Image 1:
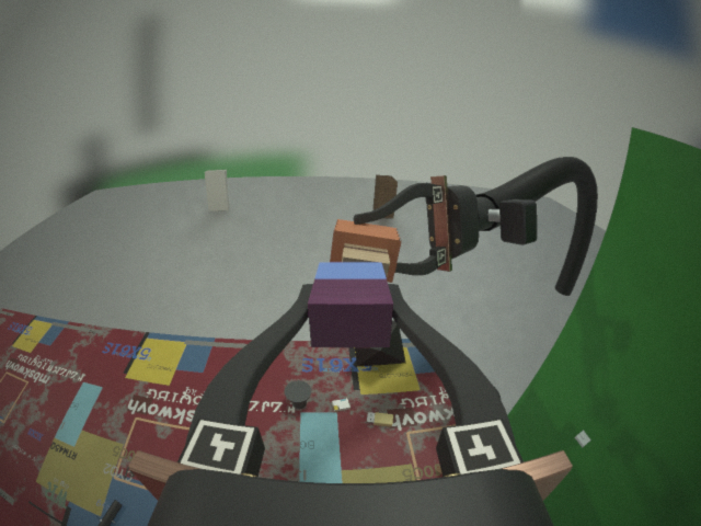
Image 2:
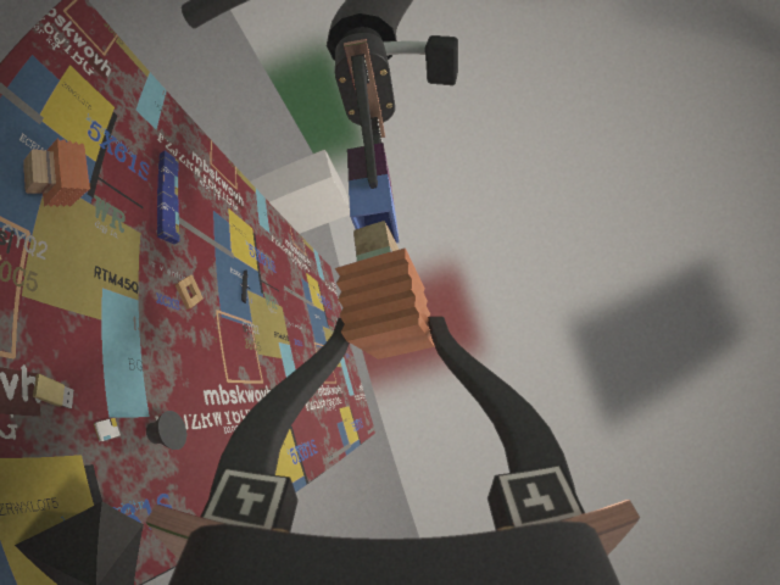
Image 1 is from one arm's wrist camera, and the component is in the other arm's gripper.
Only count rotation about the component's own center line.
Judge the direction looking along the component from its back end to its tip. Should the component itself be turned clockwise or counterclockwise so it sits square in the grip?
clockwise
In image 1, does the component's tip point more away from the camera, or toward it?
toward
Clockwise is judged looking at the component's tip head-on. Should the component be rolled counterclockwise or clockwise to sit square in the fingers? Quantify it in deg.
counterclockwise, 15.3 degrees
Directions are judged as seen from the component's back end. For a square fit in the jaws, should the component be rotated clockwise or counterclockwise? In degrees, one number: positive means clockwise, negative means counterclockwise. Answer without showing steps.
15.3
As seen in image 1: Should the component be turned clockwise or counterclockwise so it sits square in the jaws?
counterclockwise
